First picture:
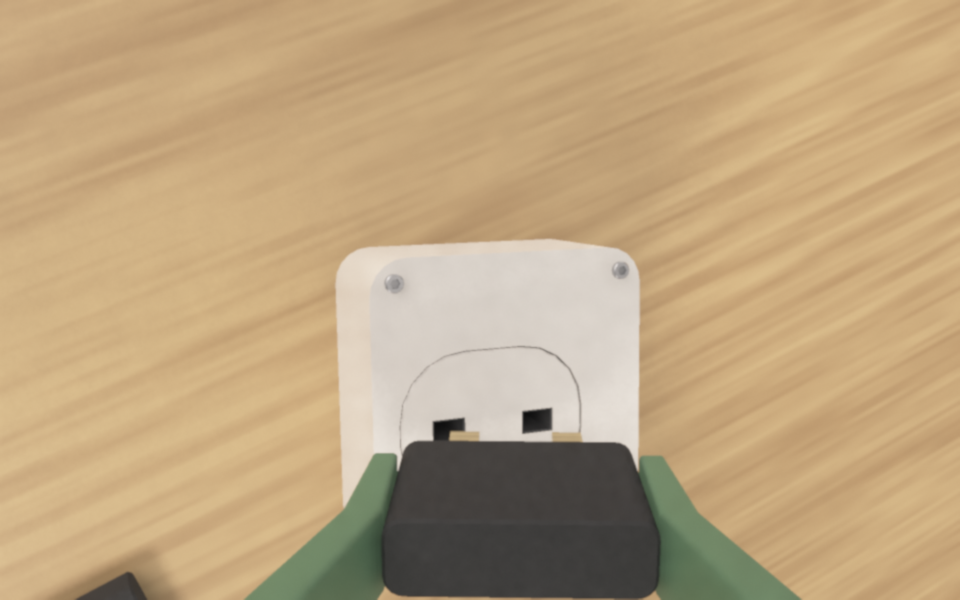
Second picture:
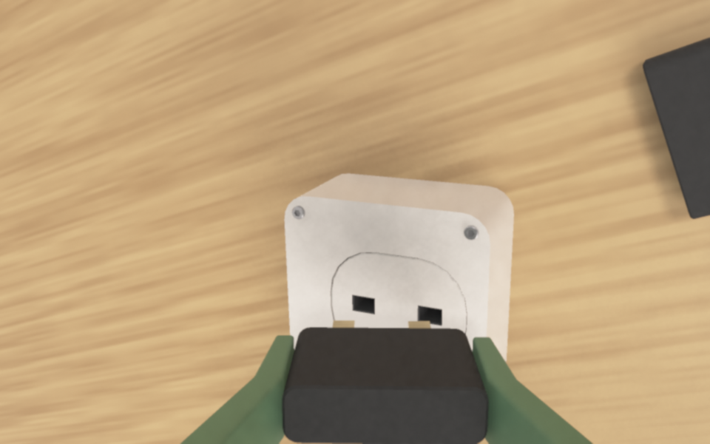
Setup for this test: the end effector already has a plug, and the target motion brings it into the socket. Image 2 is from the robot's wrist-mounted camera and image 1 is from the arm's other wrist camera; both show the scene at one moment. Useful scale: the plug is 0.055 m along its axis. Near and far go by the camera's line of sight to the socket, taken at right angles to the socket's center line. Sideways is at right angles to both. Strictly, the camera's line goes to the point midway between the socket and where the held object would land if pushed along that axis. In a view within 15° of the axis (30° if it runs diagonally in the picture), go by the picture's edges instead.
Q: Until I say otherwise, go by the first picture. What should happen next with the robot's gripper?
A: Swing the plug's rear end 23° right and 5° toward the top of the picture, pivoting on its tip. Then guide it straight in.
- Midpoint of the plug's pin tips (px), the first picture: (515, 439)
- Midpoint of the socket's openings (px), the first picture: (494, 425)
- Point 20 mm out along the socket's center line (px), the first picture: (530, 448)
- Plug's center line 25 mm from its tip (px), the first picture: (517, 486)
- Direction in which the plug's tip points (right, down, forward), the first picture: [0.02, -0.22, 0.97]
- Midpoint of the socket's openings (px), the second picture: (396, 310)
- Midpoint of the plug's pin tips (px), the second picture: (381, 326)
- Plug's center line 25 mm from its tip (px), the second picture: (382, 361)
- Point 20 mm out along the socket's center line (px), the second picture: (371, 337)
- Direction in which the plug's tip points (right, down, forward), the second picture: [0.02, -0.22, 0.97]
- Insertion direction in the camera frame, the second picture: [0.41, -0.29, 0.87]
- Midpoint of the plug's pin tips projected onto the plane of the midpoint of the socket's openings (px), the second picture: (396, 309)
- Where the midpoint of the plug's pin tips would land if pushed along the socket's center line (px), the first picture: (493, 425)
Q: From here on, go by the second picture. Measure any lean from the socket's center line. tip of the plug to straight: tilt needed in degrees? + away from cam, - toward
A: -18°
